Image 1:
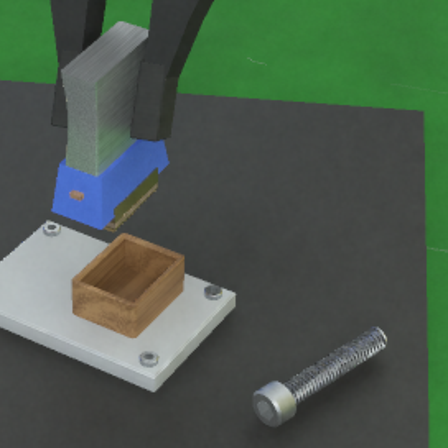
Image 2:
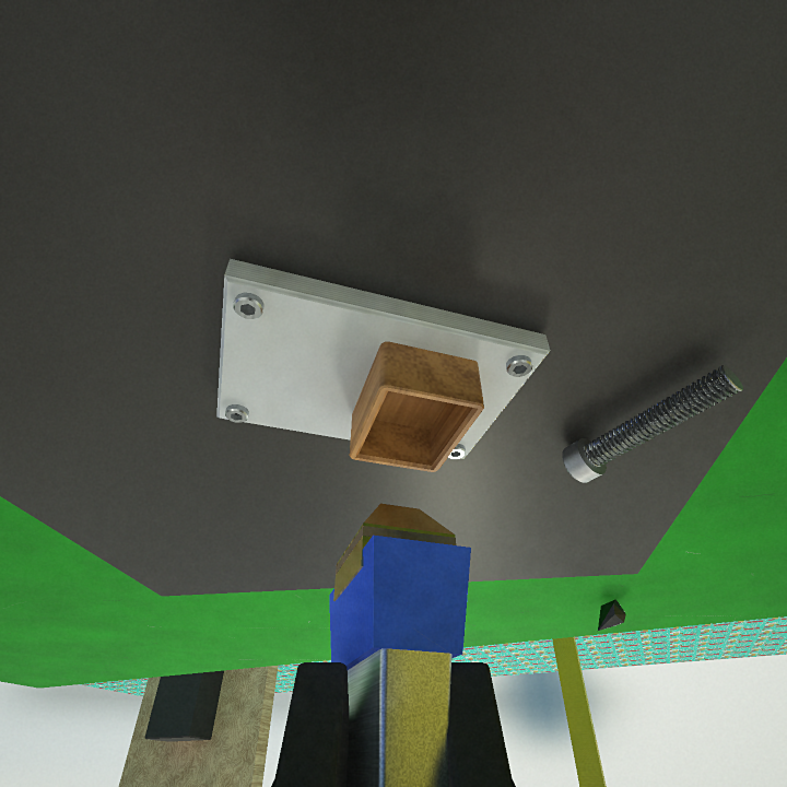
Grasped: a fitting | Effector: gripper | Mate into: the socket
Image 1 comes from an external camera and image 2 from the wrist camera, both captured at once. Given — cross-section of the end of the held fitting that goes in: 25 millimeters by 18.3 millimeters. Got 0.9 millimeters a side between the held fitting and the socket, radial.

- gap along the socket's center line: 20 mm
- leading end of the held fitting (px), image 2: (392,516)
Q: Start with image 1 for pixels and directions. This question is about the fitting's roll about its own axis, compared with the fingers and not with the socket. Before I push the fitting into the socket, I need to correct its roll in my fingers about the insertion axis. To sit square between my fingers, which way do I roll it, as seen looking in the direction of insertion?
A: Counterclockwise
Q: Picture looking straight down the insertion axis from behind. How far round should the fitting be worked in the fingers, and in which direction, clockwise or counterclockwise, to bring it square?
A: 17° counterclockwise
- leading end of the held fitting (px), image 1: (112,218)
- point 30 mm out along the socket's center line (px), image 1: (129,191)
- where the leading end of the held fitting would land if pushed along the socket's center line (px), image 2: (392,439)
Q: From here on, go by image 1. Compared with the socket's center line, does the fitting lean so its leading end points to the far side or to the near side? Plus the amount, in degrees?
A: far side, 2°
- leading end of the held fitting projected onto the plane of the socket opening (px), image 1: (112,269)
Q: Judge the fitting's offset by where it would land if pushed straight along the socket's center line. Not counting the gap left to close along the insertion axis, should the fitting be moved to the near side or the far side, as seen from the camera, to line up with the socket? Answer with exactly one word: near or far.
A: far
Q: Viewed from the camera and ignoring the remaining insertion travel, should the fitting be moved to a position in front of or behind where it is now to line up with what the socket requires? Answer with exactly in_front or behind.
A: behind
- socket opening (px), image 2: (412,434)
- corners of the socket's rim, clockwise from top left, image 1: (79,279), (124,236), (177,256), (132,300)
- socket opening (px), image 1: (128,267)
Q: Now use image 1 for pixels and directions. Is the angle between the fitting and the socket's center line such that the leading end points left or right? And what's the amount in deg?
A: right, 1°
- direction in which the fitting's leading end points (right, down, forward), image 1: [0.01, 0.80, 0.60]
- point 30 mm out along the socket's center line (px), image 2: (416,557)
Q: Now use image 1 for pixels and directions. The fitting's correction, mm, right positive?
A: 5 mm
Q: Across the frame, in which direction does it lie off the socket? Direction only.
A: left
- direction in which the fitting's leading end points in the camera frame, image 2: [0.02, -0.80, 0.60]
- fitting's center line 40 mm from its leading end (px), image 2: (388,740)
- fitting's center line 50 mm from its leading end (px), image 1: (108,85)
